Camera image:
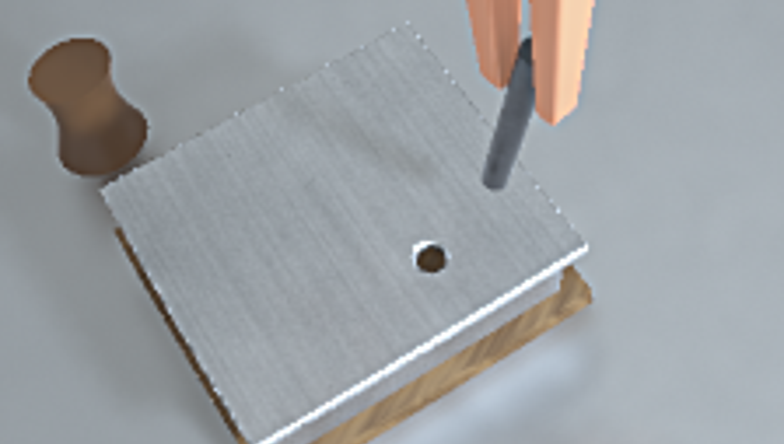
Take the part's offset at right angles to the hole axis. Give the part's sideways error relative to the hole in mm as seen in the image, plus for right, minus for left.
+10.7 mm
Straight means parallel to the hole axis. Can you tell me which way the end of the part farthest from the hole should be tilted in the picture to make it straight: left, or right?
Left
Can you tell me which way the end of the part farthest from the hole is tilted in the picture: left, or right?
Right
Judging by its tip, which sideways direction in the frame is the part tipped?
Left
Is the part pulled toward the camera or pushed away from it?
pushed
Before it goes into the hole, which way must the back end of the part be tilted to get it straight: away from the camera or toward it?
The back end must be tilted 7° away from the camera.
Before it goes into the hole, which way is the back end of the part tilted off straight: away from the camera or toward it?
The back end is tilted 7° toward the camera.
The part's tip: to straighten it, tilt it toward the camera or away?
Toward, by 7°.
